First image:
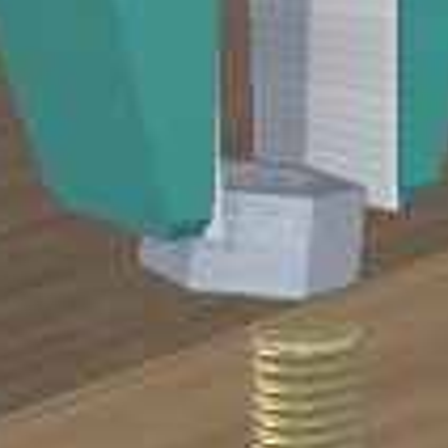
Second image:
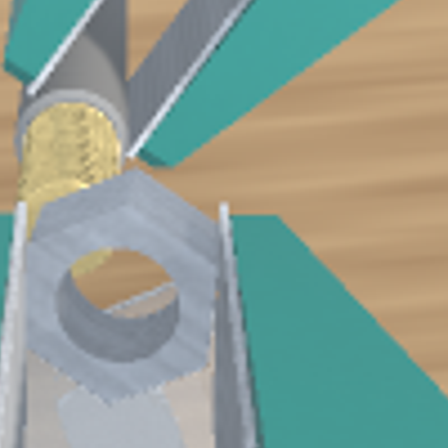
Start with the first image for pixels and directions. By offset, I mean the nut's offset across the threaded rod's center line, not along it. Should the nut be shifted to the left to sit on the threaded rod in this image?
No
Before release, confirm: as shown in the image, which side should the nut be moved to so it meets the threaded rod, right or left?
Right
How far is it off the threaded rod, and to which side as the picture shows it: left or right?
4 mm to the left
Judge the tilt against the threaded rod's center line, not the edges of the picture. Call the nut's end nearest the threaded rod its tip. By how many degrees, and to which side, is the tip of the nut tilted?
6° to the left
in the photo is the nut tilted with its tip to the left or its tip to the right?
left
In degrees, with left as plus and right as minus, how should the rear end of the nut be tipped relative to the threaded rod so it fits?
+6°
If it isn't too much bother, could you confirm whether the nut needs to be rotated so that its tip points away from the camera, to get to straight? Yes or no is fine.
Yes
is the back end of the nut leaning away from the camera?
yes
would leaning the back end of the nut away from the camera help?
no
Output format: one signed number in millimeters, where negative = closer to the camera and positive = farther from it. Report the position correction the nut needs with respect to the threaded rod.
2
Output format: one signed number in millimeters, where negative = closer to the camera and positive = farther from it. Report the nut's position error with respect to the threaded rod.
-2
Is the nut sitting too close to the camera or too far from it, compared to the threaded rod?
Too close
